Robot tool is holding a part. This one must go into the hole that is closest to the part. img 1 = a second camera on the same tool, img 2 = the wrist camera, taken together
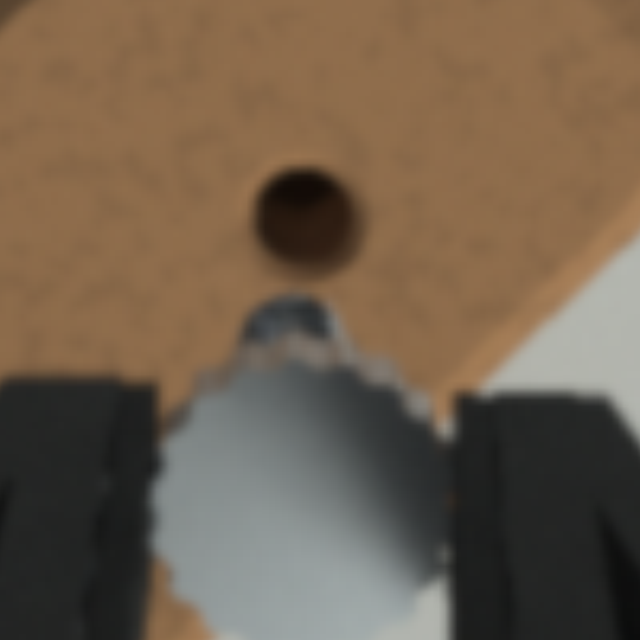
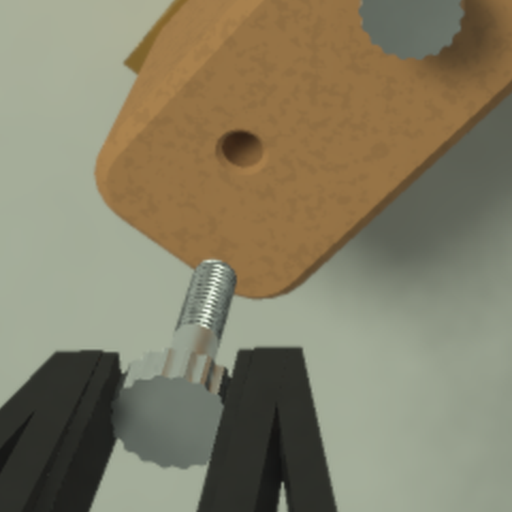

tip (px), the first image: [291, 344]
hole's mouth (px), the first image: [303, 219]
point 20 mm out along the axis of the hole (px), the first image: [310, 348]
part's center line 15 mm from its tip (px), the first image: [300, 470]
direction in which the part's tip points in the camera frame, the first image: [-0.03, -0.10, 0.99]
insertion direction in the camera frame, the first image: [-0.02, -0.11, 0.99]
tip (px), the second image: [215, 276]
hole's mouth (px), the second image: [241, 152]
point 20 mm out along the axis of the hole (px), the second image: [209, 262]
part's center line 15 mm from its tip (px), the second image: [182, 387]
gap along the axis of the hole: 21.4 mm
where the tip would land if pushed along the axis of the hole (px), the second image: [249, 156]
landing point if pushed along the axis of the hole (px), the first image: [285, 206]

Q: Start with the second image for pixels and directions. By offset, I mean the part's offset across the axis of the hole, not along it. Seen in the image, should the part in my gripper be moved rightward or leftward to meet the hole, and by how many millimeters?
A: Leftward, 0.9 mm

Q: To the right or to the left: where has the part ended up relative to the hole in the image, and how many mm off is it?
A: To the right, 0.9 mm
